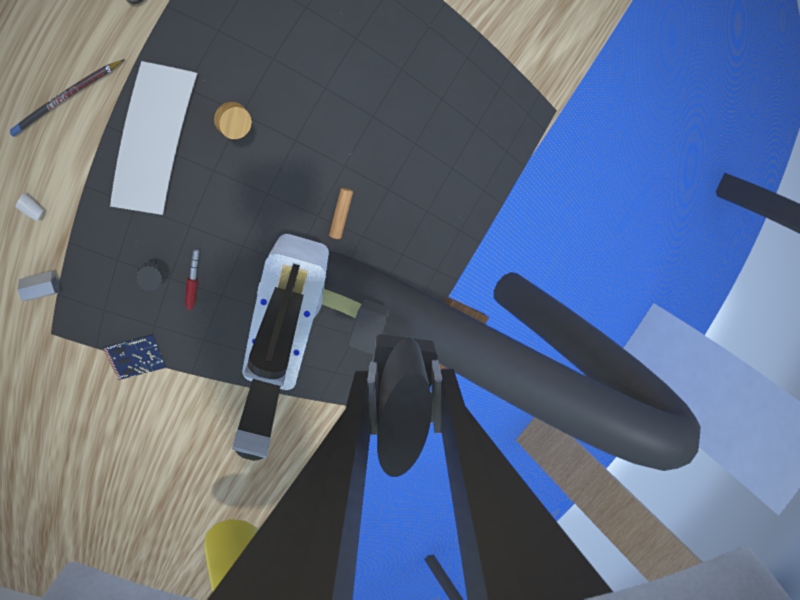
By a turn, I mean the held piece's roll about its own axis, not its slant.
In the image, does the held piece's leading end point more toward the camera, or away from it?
Away

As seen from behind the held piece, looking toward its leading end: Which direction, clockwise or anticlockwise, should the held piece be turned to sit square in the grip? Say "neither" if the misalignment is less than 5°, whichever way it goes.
Anticlockwise

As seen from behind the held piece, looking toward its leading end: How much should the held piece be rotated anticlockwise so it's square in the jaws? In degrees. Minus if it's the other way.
10.6

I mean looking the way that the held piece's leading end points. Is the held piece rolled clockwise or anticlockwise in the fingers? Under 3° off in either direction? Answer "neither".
Clockwise
